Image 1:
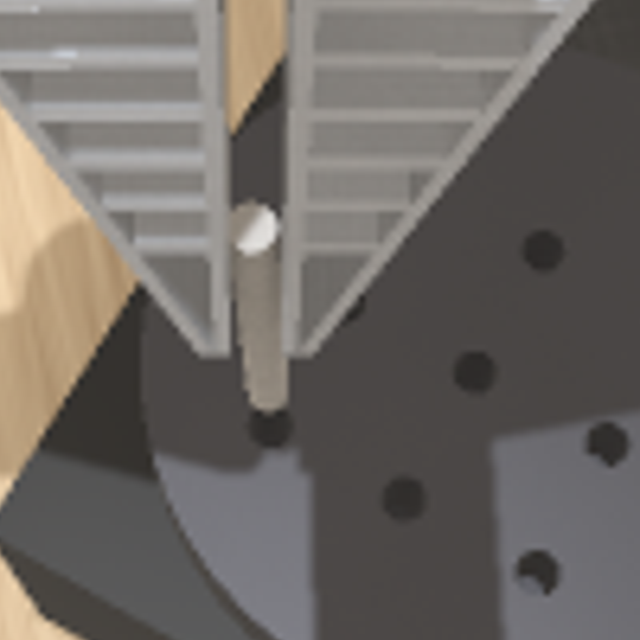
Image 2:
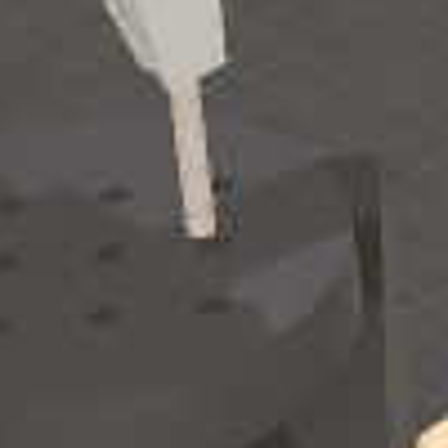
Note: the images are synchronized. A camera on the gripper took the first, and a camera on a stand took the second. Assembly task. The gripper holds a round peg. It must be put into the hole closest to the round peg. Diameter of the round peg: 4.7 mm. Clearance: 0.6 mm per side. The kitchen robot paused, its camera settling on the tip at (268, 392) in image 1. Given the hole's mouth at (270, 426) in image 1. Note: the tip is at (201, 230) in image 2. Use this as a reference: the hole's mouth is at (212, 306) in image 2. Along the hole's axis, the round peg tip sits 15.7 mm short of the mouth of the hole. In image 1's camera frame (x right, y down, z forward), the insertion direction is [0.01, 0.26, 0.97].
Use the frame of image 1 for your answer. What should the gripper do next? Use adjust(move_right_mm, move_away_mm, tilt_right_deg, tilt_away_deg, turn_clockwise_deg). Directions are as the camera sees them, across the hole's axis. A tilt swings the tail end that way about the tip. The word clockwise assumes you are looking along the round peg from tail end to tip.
adjust(0.3, 0.3, 2, 2, 0)
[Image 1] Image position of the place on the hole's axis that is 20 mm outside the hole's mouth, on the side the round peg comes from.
(270, 379)
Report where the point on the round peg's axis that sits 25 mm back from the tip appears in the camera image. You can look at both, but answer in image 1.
(262, 331)
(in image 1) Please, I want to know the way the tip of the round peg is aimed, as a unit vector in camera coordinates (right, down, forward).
[0.03, 0.23, 0.97]
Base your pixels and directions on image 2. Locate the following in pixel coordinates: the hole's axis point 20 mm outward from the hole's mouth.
(195, 208)
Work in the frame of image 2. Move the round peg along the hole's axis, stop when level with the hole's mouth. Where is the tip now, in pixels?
(214, 306)
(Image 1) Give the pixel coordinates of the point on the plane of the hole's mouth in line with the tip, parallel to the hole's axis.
(268, 428)
